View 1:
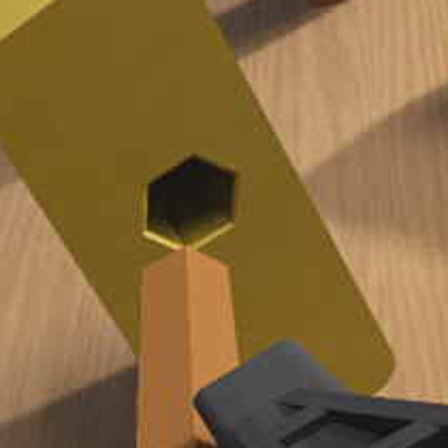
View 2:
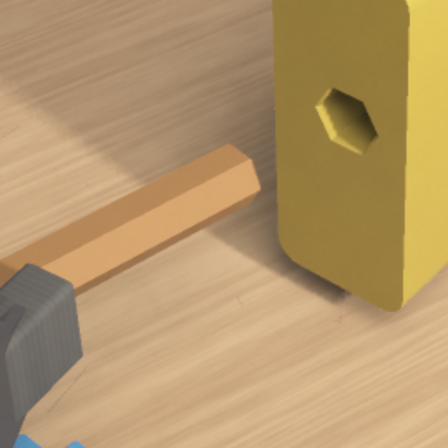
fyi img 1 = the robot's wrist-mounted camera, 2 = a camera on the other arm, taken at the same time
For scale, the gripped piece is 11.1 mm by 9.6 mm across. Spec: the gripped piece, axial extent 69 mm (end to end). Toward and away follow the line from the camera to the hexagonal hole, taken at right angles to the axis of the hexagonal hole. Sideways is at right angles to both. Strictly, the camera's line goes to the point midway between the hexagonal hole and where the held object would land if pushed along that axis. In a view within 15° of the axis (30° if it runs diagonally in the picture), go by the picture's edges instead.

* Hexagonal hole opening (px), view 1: (190, 204)
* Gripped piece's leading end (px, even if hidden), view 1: (182, 286)
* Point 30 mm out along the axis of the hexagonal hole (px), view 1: (247, 282)
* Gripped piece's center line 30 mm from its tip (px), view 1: (187, 406)
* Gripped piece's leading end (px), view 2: (242, 171)
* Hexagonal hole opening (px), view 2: (346, 121)
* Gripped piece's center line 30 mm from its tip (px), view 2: (98, 247)
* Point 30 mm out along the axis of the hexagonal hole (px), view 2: (236, 212)
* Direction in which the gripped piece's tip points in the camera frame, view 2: [0.75, -0.35, 0.56]
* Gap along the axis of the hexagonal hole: 21.2 mm
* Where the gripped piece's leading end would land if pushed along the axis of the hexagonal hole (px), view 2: (319, 109)
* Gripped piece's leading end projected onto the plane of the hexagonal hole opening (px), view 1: (150, 232)

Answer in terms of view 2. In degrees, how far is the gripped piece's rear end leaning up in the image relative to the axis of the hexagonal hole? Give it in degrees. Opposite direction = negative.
10

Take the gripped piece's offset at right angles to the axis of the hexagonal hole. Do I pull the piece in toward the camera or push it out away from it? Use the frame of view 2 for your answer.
Pull it in toward the camera, 3.9 mm.

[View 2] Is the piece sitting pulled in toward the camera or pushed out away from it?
Pushed out away from the camera, 3.9 mm.

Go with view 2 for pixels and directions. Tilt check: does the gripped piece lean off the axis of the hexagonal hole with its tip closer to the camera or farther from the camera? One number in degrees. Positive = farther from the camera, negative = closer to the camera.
-4

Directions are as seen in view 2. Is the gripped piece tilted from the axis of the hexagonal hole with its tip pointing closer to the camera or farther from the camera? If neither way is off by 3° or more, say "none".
Closer

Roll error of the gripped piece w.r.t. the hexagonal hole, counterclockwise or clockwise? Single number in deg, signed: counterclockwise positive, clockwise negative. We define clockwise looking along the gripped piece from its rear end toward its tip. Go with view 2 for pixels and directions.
0
